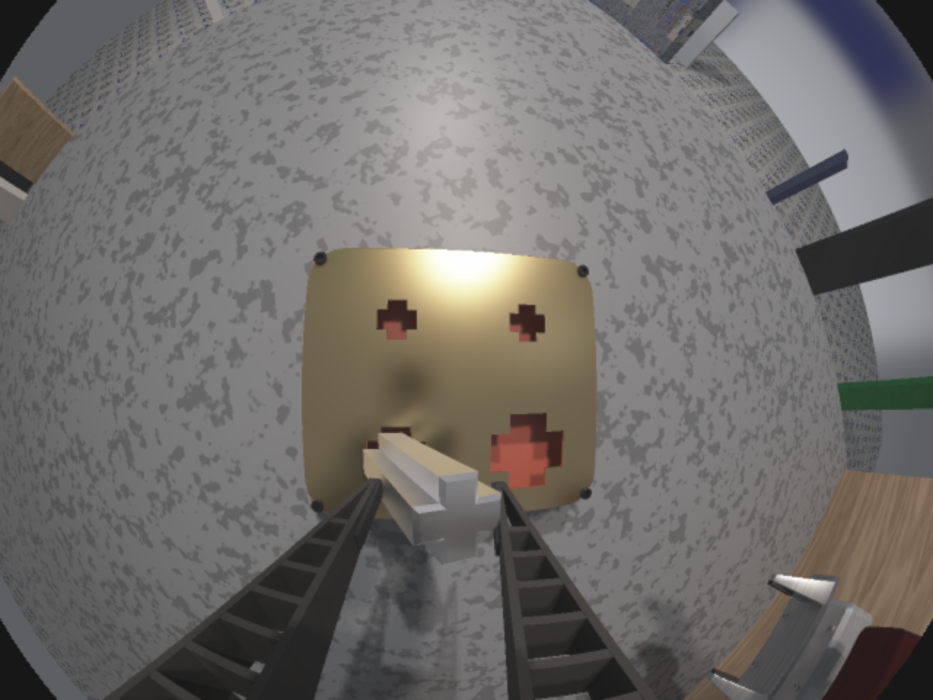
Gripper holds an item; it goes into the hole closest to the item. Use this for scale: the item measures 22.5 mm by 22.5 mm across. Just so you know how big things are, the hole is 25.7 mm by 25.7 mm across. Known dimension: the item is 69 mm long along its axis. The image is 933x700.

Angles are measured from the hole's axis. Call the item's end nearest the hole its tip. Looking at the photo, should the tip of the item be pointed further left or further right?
It should be pointed further right.
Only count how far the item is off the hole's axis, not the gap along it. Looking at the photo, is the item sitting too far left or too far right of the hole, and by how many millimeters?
Too far left, 2.3 mm
